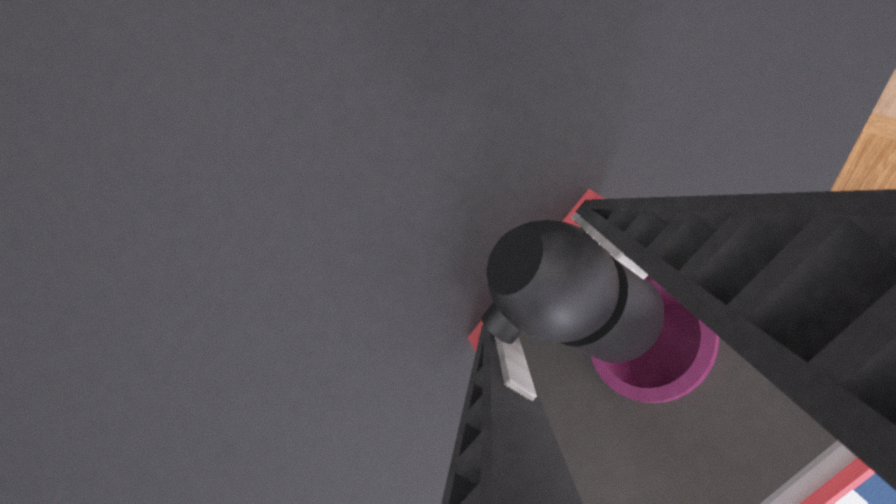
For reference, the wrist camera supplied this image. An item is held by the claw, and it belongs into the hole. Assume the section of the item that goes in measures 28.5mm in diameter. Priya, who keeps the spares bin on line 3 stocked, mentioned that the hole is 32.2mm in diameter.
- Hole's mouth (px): (645, 335)
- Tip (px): (619, 317)
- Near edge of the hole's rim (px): (693, 361)
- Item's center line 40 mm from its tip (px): (537, 273)
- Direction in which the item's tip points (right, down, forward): [0.74, 0.37, 0.56]
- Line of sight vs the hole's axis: 29.9 deg
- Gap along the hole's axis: 10 mm
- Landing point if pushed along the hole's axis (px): (635, 326)
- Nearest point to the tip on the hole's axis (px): (629, 326)
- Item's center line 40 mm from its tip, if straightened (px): (537, 273)

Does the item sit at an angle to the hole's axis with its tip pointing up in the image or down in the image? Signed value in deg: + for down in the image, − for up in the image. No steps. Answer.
0.0

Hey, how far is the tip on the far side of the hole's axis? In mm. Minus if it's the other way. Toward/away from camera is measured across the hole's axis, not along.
4

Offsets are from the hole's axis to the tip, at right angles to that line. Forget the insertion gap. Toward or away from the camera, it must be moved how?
Toward the camera
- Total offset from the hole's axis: 4 mm
